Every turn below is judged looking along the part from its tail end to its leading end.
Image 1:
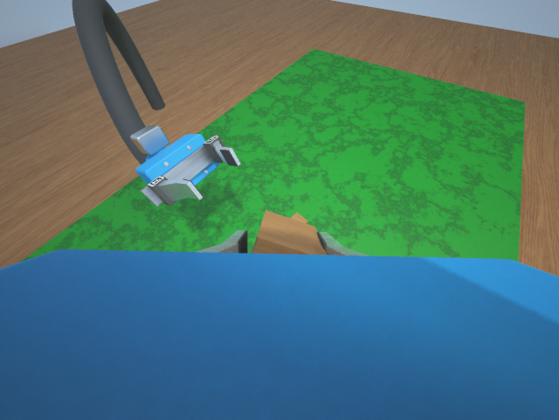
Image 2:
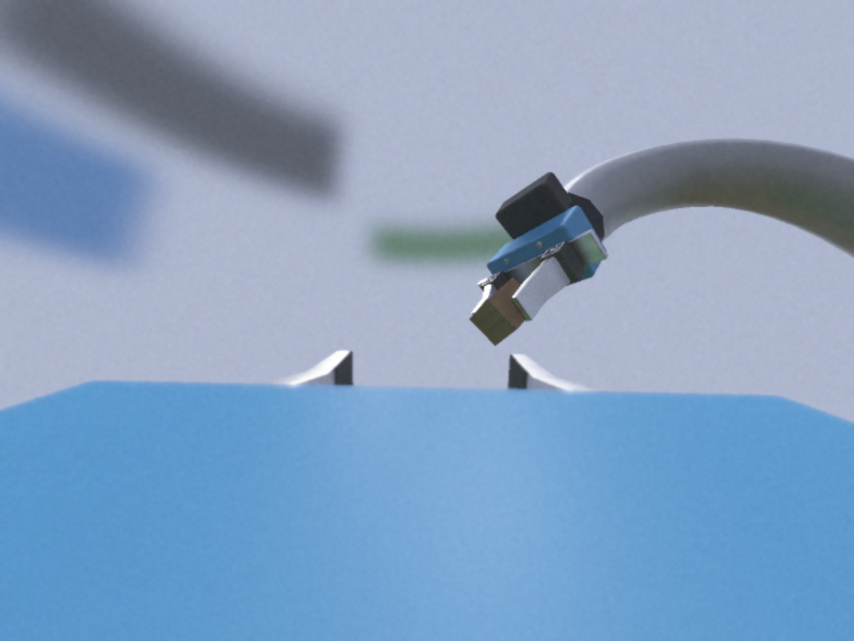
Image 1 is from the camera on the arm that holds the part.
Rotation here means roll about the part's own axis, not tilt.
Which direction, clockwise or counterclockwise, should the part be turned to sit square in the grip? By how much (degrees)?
Counterclockwise, 18 deg

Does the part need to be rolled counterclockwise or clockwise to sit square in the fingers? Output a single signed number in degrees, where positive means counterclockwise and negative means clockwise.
18

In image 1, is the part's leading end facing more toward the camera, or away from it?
Away
